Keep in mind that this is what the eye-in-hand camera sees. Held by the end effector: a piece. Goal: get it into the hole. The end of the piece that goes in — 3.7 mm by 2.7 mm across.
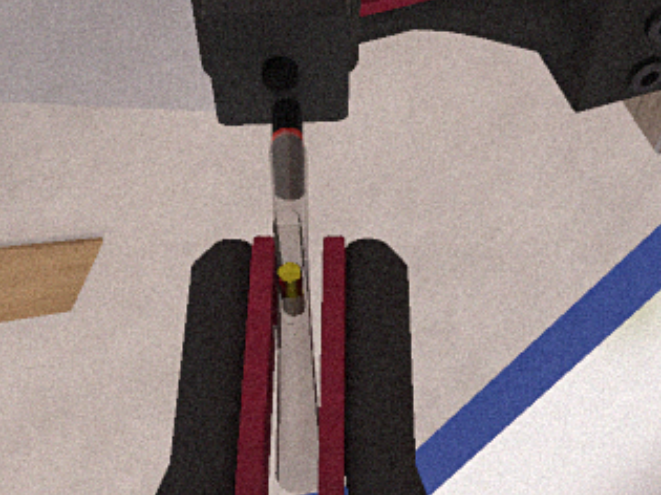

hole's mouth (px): (280,74)
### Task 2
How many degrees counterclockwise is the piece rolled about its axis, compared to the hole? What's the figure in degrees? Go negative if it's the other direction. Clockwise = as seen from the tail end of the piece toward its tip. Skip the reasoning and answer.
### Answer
2
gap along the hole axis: 1.5 mm
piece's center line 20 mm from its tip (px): (293,300)
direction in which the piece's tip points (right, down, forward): [-0.07, -0.83, 0.55]
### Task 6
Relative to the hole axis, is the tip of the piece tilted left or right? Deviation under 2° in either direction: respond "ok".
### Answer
ok
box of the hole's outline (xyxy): [261, 56, 298, 92]
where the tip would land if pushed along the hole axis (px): (286,100)
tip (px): (286,112)
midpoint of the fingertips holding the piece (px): (300,250)
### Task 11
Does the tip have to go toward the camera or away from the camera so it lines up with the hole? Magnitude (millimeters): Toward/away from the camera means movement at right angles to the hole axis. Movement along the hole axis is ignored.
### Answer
3.1 mm toward
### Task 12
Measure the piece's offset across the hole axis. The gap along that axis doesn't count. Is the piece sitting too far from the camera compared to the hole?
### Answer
Yes
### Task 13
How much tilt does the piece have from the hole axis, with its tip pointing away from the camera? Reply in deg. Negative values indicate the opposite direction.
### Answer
2
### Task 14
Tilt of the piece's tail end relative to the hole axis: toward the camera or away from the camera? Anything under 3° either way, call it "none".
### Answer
none
